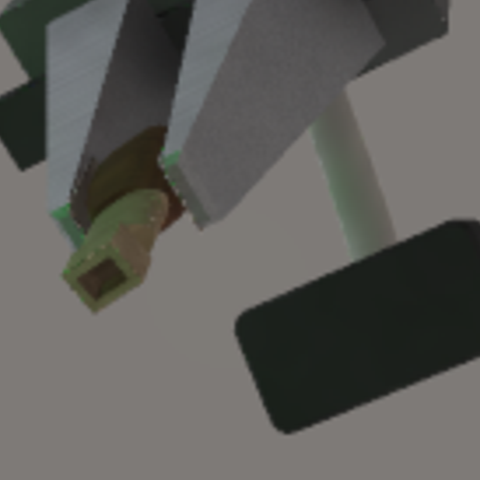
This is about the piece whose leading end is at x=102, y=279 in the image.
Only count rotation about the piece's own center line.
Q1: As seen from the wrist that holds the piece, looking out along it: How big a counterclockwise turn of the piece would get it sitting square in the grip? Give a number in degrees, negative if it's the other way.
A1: 8
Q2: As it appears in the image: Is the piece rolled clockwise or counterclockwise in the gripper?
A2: Counterclockwise
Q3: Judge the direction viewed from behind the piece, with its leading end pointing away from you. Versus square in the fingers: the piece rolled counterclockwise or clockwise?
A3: Clockwise
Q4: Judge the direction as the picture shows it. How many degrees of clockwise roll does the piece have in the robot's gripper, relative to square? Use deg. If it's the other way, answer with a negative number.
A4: -8
